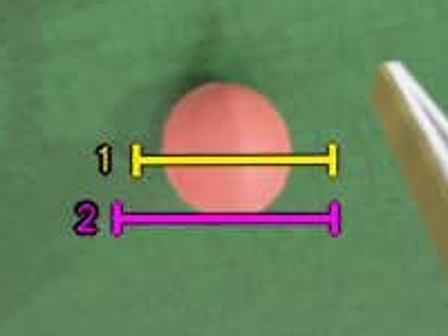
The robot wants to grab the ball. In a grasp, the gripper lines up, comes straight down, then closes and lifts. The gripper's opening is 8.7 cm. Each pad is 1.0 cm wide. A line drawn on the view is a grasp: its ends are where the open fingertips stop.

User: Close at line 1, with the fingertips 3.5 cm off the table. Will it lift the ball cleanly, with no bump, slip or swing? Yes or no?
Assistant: Yes
